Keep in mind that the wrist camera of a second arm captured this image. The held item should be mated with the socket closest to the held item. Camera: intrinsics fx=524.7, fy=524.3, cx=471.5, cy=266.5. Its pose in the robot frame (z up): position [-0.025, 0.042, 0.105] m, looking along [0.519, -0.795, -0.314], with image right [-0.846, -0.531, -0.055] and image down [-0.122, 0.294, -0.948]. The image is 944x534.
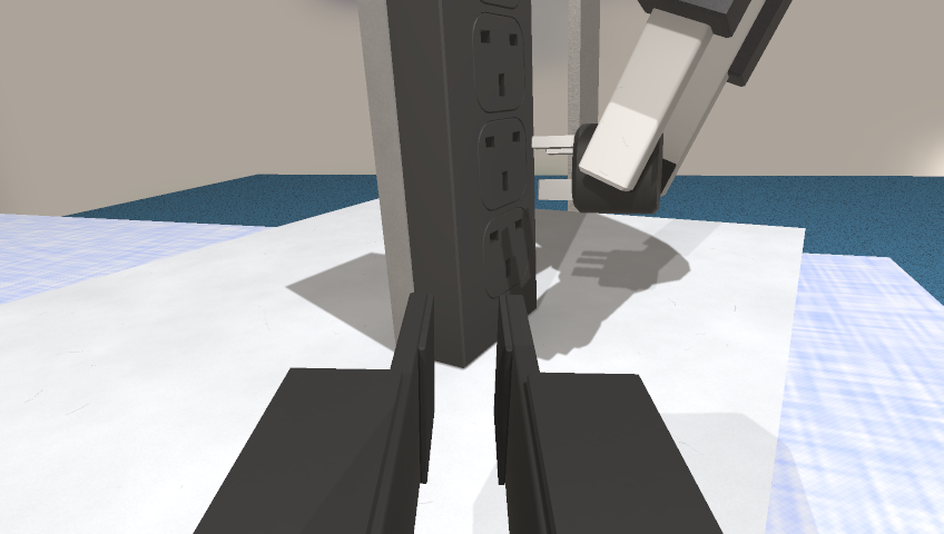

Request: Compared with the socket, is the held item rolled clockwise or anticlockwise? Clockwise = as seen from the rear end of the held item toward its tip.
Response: Clockwise

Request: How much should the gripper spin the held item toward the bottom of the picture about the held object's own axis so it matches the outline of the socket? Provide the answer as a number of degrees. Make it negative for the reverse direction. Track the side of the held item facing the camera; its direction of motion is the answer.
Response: 12

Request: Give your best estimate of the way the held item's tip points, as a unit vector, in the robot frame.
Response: [0.98, 0.19, -0.01]

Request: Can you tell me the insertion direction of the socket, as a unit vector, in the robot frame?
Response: [1.00, 0.00, 0.00]

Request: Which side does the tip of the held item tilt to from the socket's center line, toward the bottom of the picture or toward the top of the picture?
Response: Down

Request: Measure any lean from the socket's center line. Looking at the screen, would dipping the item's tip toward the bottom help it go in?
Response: No

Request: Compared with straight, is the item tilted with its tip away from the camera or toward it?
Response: It's tilted with its tip toward the camera.
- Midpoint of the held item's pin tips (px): (539, 170)
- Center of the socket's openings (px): (504, 163)
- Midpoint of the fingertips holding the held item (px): (625, 185)
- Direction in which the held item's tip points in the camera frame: [-0.93, -0.06, 0.36]
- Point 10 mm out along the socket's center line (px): (526, 163)
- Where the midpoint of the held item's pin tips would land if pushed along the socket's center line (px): (504, 169)
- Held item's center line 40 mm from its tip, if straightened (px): (641, 173)
